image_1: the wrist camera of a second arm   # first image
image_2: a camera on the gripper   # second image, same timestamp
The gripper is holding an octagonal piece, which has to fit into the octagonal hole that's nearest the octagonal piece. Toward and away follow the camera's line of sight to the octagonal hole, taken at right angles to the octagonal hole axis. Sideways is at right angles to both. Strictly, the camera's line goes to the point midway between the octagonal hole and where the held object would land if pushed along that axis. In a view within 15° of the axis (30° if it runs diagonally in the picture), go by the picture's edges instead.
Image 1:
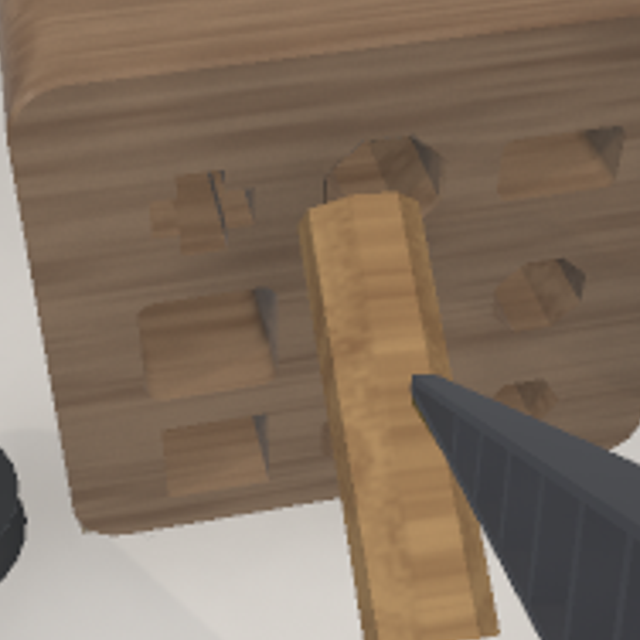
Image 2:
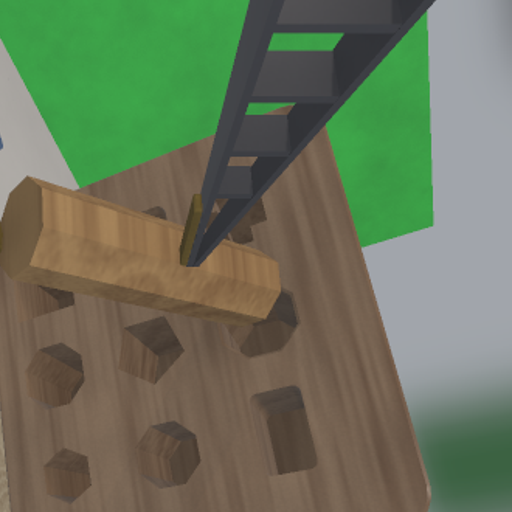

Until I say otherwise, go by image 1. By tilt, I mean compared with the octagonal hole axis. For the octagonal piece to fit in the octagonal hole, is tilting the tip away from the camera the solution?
Yes
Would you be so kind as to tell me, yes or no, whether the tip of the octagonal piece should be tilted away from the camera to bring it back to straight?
Yes
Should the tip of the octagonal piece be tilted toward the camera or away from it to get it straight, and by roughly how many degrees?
Away from the camera, 30°
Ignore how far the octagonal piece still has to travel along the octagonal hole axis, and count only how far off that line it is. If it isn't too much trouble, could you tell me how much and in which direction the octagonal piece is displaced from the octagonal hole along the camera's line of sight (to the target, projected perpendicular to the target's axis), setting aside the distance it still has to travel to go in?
3.0 mm toward the camera
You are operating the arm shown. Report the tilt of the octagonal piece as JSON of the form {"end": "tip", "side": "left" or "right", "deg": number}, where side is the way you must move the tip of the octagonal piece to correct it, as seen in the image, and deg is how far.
{"end": "tip", "side": "left", "deg": 12}
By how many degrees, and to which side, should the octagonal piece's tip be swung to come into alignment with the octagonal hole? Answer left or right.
12 degrees, left
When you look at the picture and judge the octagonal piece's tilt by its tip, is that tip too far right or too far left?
The tip is too far right.
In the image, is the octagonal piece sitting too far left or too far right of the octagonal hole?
Left
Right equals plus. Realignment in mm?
6.5 mm
